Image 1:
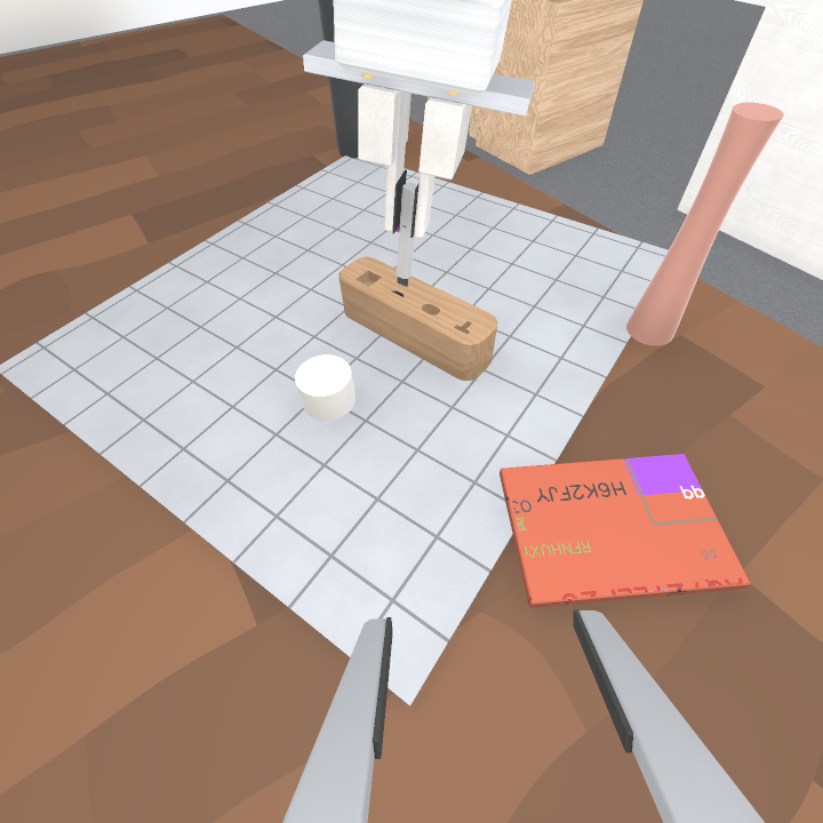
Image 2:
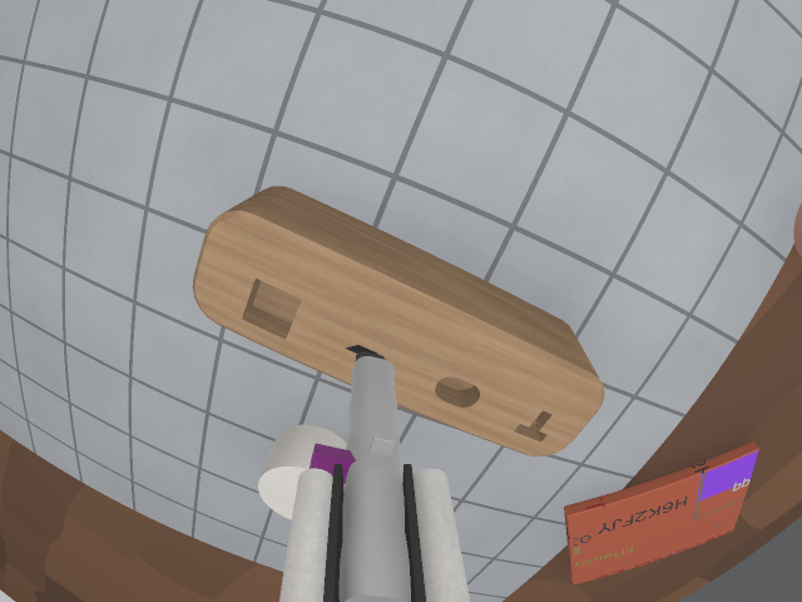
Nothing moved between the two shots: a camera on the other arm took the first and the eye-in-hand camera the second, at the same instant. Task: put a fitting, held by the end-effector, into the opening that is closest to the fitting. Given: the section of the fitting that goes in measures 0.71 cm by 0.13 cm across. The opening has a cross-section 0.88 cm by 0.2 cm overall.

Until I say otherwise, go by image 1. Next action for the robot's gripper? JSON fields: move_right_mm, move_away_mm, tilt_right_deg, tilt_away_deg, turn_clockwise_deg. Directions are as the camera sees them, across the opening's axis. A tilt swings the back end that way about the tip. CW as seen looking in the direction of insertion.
{"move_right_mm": -2.6, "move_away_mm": -1.6, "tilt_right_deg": -6, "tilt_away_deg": 1, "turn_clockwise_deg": 9}
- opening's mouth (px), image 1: [398, 293]
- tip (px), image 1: [402, 284]
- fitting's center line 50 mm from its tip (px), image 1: [410, 202]
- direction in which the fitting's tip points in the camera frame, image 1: [-0.09, 0.61, 0.79]
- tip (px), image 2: [372, 355]
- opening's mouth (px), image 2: [366, 353]
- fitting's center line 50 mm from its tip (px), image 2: [373, 556]
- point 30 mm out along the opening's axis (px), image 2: [345, 443]
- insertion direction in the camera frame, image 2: [0.05, -0.42, 0.91]
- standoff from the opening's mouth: 5 mm
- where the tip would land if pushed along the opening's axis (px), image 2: [375, 344]
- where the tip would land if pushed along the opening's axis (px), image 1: [403, 291]
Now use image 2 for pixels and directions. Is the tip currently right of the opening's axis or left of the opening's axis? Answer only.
right
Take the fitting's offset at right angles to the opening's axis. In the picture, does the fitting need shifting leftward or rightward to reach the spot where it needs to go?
It needs shifting leftward.
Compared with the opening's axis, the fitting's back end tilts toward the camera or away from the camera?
toward
